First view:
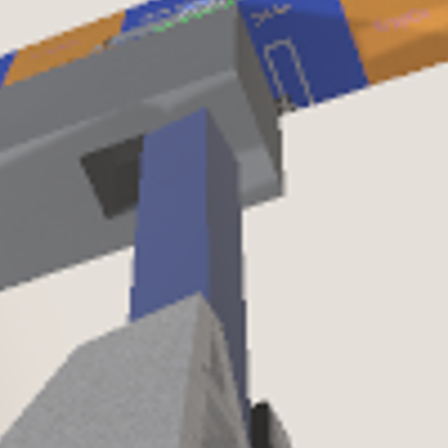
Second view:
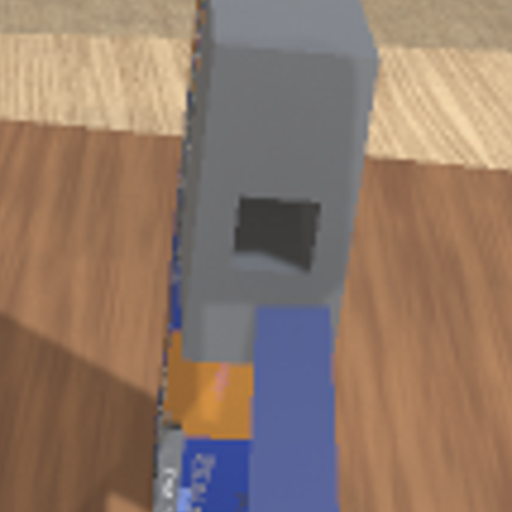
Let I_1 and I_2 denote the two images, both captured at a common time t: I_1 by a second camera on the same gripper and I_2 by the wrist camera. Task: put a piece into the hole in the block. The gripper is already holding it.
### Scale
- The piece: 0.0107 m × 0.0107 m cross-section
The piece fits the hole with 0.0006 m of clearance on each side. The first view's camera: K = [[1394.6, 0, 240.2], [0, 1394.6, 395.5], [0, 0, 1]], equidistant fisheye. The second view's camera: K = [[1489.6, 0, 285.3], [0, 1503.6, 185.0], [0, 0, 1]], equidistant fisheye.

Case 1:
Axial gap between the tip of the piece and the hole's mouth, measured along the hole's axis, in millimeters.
7.0 mm
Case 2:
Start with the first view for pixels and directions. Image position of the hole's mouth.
(126, 176)
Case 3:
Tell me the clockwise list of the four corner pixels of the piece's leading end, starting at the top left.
(143, 135), (206, 105), (238, 161), (176, 190)
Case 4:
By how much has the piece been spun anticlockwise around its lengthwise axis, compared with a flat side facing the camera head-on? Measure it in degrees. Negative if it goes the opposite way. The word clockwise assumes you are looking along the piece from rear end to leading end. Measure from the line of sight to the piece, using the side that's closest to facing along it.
+28
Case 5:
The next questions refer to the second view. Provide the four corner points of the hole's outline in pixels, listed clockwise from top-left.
(239, 196), (321, 202), (310, 274), (230, 268)
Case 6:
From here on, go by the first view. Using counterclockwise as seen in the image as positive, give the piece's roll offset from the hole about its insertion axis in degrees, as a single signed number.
6
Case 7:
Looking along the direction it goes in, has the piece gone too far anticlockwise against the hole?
Yes
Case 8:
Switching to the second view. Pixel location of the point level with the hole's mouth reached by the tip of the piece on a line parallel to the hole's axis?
(289, 312)
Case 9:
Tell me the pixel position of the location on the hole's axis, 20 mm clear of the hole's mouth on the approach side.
(285, 307)
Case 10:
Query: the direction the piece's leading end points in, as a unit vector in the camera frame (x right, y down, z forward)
[0.00, -0.44, 0.90]
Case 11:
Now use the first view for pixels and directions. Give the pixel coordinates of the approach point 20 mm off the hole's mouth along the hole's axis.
(116, 231)
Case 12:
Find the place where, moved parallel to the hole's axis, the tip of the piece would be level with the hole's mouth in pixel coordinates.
(193, 131)
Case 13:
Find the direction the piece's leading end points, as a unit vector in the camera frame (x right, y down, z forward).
[-0.02, -0.60, 0.80]
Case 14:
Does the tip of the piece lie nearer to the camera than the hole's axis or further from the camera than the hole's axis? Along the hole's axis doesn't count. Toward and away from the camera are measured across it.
Nearer
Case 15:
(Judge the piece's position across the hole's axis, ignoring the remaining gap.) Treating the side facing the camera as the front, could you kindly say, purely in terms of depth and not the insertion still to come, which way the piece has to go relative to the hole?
Toward the back
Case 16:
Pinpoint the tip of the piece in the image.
(191, 148)
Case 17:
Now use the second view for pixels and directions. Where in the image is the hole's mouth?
(275, 235)
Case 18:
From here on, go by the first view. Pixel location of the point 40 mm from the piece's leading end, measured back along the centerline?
(189, 288)
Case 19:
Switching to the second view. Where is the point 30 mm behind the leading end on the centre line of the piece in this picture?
(292, 461)
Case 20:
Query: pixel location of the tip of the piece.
(293, 337)
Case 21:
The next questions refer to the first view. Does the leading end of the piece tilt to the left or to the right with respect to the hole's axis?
Left
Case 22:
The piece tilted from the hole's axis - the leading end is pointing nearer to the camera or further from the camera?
Nearer
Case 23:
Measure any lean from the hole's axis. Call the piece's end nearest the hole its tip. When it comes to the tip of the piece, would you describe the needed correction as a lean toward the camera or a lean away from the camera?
Away
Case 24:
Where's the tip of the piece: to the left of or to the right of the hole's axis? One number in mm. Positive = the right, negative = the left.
+9.3
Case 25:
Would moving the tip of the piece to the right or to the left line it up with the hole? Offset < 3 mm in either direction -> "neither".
Left
